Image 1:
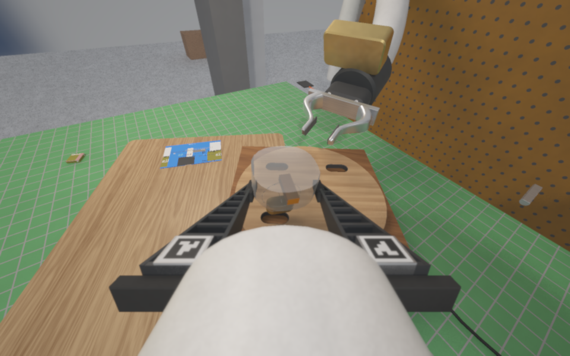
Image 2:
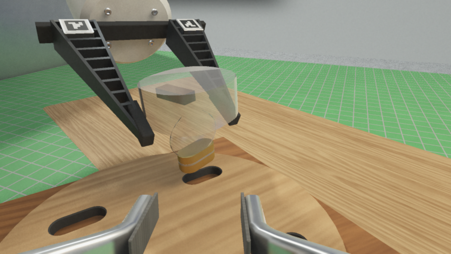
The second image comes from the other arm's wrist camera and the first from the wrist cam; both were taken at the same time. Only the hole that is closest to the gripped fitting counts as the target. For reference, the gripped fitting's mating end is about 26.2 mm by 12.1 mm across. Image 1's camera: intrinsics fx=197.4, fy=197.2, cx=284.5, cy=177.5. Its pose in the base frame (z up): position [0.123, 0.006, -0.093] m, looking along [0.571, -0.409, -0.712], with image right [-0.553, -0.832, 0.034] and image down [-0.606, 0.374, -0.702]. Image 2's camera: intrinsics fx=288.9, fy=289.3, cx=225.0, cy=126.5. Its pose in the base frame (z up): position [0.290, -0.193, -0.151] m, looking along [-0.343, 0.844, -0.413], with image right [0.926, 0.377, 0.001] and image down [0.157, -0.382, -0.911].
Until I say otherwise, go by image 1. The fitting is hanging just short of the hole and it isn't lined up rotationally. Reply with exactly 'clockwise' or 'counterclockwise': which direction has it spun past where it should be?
counterclockwise

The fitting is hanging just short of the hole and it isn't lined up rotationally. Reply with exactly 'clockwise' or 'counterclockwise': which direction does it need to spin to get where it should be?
clockwise

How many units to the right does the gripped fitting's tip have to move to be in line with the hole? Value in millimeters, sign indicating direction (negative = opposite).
-5

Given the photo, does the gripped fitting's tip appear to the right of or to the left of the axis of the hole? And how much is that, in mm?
right, 5 mm

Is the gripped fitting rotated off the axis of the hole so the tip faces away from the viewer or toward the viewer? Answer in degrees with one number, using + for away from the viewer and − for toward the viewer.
1

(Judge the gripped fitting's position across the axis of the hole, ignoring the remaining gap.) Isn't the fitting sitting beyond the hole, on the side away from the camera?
Yes

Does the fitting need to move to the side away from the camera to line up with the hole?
No

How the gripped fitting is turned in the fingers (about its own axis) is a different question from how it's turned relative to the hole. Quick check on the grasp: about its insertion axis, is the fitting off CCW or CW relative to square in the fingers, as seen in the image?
CCW

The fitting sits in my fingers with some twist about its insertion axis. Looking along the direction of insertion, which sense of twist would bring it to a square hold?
Clockwise
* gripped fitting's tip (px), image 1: [279, 208]
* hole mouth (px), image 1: [274, 217]
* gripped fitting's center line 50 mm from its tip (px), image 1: [285, 170]
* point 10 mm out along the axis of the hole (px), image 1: [274, 211]
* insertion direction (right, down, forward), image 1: [-0.03, 0.70, 0.71]
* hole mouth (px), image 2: [202, 174]
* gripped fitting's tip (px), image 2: [197, 162]
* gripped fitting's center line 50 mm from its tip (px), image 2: [188, 86]
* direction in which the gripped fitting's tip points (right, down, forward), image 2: [0.06, 0.90, 0.44]
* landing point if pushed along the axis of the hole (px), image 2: [198, 178]
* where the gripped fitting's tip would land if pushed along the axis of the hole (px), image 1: [279, 215]
